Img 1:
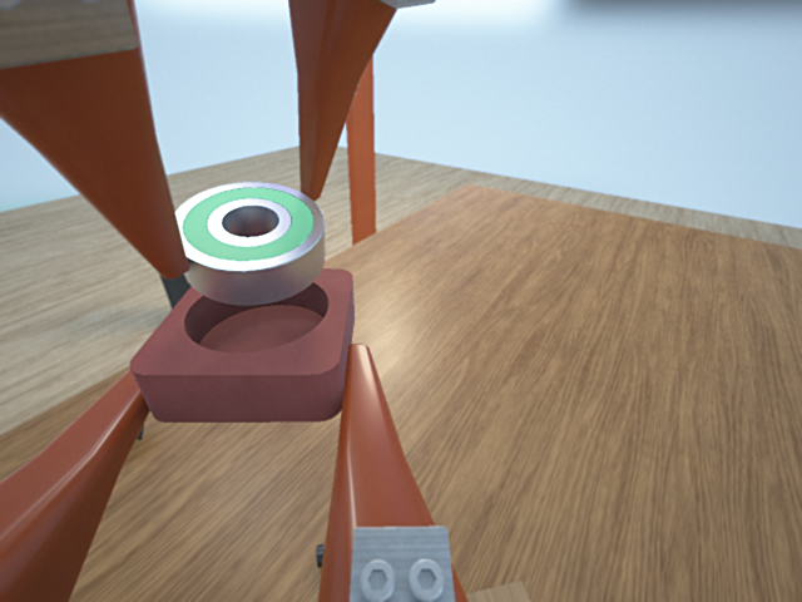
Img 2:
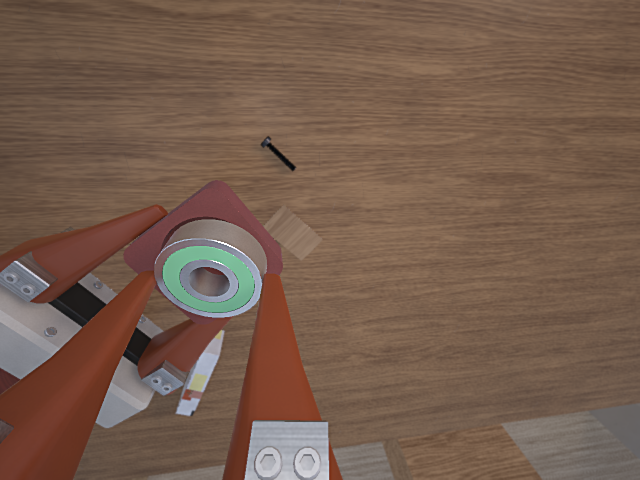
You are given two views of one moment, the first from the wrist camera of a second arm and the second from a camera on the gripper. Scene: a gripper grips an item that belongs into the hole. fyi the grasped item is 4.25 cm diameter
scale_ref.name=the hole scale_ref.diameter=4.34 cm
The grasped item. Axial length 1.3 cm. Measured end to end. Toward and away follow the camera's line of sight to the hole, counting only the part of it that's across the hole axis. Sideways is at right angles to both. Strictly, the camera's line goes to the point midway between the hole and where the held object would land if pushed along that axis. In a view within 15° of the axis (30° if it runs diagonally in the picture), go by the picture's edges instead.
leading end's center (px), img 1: [257, 255]
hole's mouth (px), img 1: [259, 307]
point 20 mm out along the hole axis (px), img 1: [247, 250]
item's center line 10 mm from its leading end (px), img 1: [252, 230]
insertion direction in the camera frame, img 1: [-0.02, 0.84, 0.55]
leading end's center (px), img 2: [218, 261]
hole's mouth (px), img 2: [209, 259]
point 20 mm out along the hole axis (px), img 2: [200, 280]
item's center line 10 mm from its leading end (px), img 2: [211, 276]
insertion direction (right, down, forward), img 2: [-0.16, -0.38, 0.91]
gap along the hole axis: 14.0 mm
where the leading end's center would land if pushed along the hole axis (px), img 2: [222, 248]
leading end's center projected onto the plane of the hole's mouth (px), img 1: [264, 293]

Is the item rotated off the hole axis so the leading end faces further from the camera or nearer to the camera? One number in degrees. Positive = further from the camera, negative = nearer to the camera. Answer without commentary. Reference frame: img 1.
15

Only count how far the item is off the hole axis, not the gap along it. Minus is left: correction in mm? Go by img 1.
-2.5 mm

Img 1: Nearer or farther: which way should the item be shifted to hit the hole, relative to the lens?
Nearer

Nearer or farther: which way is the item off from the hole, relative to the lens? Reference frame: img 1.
Farther
